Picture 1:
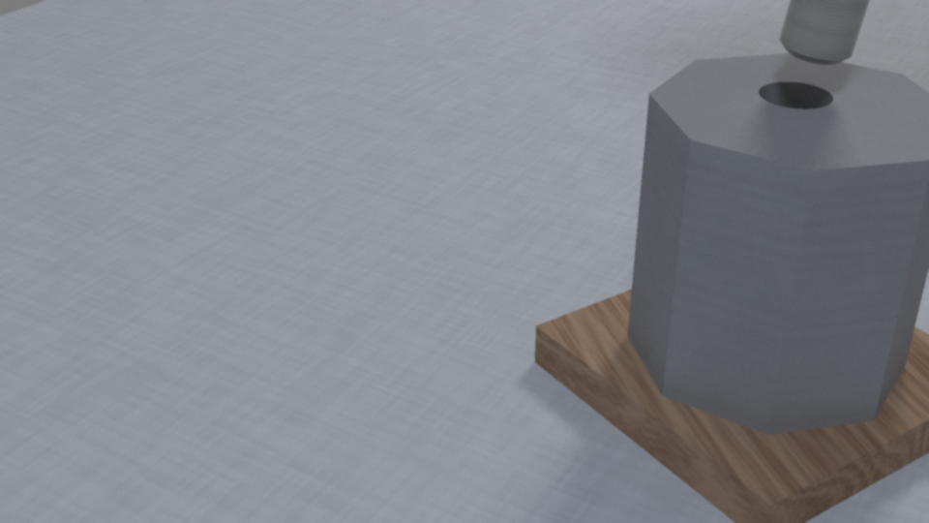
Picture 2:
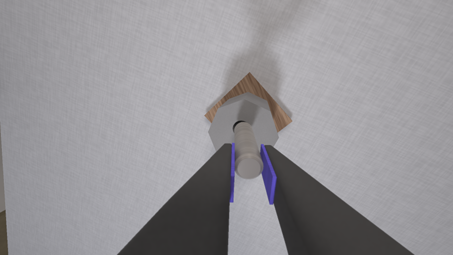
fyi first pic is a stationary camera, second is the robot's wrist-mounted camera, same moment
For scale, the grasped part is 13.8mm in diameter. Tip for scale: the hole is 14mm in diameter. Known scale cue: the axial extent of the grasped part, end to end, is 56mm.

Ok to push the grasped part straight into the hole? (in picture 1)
Not yet. Tilt the grasped part's back end 7 degrees to the left, pivoting on its tip. Move the grasped part 2.0 mm to the left and 1.9 mm toward the viewer. Then guide it straight in.
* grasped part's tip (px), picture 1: (813, 53)
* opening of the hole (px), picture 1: (795, 95)
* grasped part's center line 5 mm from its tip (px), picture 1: (820, 28)
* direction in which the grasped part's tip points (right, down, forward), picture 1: [-0.12, 0.84, 0.53]
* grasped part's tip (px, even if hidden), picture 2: (243, 130)
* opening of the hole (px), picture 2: (241, 128)
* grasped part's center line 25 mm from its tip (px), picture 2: (245, 142)
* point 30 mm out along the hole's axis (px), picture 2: (237, 142)
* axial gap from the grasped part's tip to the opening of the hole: 7.9 mm
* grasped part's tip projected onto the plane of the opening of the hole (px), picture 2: (244, 127)
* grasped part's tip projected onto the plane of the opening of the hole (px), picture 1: (806, 92)
